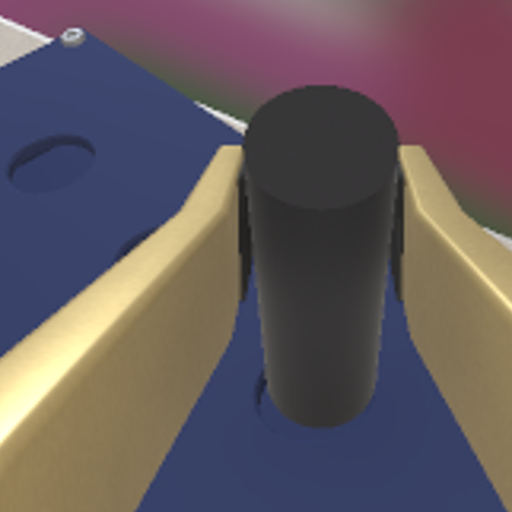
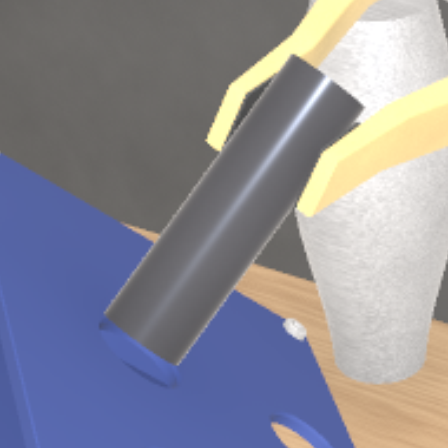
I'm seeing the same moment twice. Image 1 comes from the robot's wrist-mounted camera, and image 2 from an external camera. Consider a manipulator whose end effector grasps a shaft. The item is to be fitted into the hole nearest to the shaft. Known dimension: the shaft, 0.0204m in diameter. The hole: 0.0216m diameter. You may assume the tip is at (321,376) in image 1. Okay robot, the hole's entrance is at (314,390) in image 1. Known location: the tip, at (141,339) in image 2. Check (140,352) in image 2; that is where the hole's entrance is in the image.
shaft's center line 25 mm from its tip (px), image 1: (321,313)
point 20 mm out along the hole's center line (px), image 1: (299,320)
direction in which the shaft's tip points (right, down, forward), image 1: [0.00, 0.59, 0.80]
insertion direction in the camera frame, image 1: [0.12, 0.76, 0.64]
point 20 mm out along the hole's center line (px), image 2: (194,288)
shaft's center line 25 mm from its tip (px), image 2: (206,249)
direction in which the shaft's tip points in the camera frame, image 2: [-0.59, 0.80, 0.07]
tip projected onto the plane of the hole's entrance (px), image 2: (133,348)
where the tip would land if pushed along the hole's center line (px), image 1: (323,385)

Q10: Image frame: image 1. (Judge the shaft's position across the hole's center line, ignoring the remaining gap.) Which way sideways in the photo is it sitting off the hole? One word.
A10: right

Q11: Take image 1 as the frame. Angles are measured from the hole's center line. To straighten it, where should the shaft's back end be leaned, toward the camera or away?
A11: It should be leaned away from the camera.

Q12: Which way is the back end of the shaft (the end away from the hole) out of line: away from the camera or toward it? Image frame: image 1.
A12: Toward it

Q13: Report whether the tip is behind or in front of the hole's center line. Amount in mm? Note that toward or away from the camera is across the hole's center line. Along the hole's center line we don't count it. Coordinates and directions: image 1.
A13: 0.6 mm behind

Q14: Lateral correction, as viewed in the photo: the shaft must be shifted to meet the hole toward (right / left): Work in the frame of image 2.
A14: Right

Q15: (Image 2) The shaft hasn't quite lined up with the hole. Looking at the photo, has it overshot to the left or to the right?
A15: It has overshot to the left.
